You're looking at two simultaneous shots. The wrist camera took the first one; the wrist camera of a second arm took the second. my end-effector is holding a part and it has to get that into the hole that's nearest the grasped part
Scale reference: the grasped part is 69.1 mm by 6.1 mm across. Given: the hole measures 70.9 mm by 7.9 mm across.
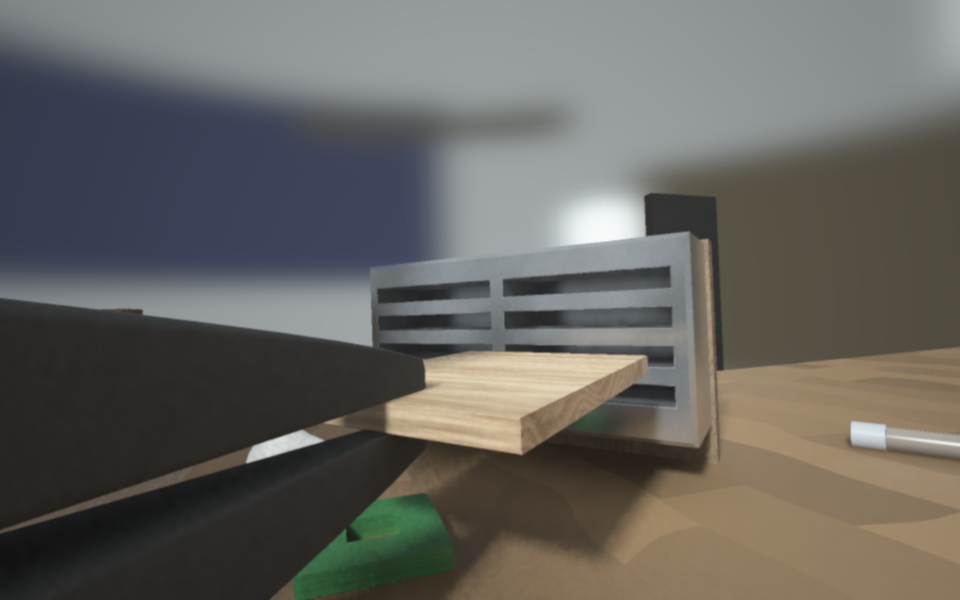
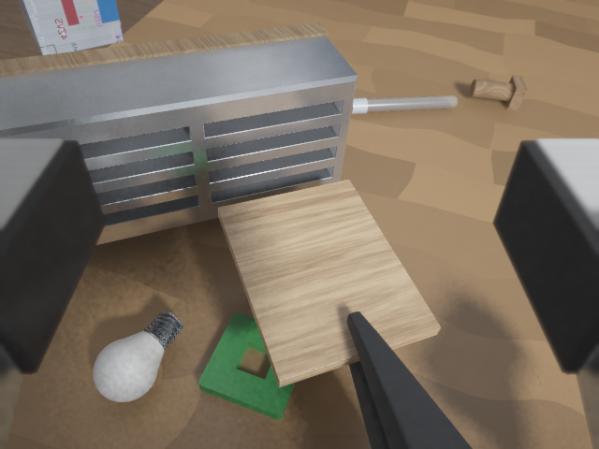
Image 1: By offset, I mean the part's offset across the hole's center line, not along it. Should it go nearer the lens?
Yes
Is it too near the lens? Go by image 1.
No
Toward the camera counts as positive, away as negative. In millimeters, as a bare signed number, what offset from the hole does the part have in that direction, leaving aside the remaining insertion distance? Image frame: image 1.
-2.7
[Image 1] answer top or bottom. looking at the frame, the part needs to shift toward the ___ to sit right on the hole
bottom
